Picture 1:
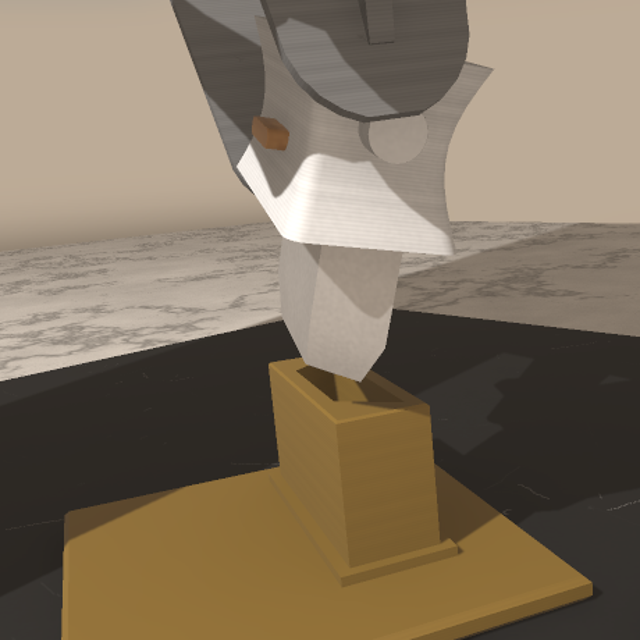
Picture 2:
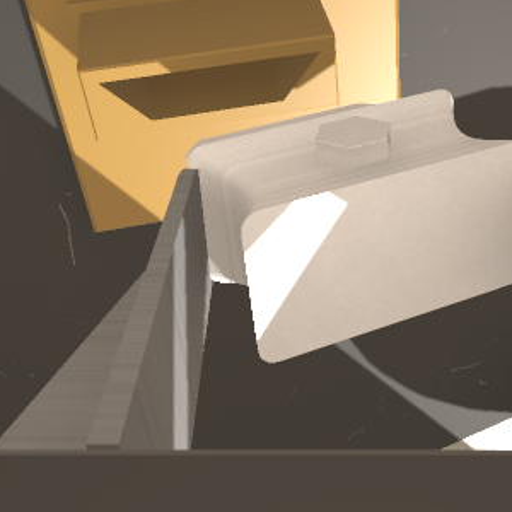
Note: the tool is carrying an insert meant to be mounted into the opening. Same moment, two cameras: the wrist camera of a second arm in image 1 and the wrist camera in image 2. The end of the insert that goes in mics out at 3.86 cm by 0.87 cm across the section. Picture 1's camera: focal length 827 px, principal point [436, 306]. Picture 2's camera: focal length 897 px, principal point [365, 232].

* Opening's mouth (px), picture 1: [338, 380]
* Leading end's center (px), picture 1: [314, 339]
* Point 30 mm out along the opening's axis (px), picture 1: [321, 204]
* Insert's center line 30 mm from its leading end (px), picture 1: [343, 148]
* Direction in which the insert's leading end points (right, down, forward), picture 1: [-0.19, 0.93, 0.31]
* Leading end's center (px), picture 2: [283, 138]
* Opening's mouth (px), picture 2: [214, 89]
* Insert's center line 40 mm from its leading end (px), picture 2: [385, 233]
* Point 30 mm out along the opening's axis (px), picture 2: [233, 187]
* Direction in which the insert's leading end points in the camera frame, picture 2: [-0.44, -0.42, 0.80]
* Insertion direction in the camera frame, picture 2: [-0.22, -0.62, 0.75]
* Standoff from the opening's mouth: 9.8 mm
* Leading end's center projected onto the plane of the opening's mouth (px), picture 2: [275, 109]
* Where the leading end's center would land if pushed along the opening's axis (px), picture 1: [320, 400]
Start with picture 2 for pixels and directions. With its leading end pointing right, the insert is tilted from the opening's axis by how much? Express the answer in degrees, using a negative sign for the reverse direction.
-15
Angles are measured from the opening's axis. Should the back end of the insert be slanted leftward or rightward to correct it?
It should be slanted leftward.
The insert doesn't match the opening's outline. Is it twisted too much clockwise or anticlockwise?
clockwise
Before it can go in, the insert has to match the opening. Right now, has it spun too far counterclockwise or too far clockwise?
clockwise
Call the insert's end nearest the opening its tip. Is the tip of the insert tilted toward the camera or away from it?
away
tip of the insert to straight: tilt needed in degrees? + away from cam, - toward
-9°
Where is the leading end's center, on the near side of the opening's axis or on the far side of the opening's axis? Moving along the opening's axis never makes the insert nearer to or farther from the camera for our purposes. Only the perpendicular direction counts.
Far side
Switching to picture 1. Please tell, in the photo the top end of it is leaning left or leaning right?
right
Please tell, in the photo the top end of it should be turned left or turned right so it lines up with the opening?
left
